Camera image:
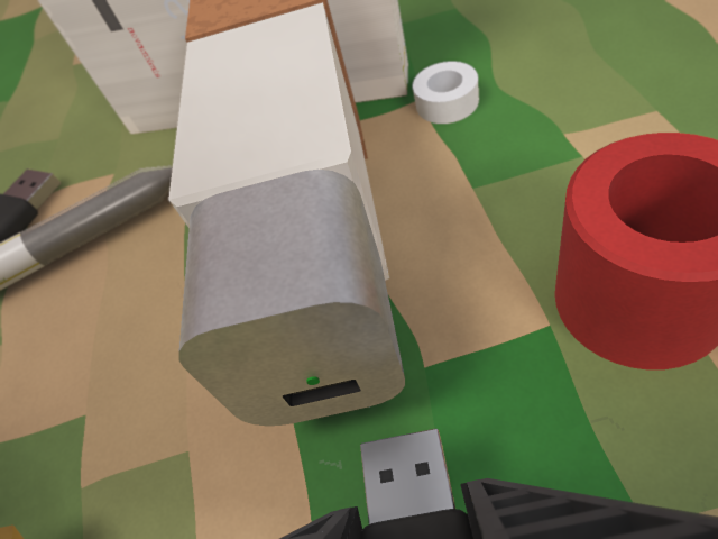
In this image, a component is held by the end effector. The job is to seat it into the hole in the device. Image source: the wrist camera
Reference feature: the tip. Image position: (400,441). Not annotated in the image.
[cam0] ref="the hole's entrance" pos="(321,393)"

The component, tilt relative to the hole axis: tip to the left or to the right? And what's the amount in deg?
right, 1 deg
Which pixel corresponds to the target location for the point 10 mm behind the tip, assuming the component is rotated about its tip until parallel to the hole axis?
(413,509)
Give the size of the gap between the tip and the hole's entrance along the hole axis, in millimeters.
10 mm
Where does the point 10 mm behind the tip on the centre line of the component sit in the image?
(411,508)
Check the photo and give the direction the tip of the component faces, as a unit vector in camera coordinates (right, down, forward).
[-0.10, -0.73, 0.67]
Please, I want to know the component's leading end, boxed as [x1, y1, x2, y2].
[359, 427, 441, 454]
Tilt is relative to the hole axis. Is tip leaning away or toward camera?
away
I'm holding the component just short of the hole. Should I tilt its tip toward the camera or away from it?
Toward the camera.
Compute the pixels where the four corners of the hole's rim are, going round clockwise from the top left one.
(281,395), (355,378), (361,391), (290,407)
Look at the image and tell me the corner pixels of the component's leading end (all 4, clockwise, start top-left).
(359,442), (437,427), (441,439), (366,454)
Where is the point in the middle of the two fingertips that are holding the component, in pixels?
(416,530)
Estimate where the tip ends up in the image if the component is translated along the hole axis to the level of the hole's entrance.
(390,384)
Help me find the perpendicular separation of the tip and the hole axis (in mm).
11 mm
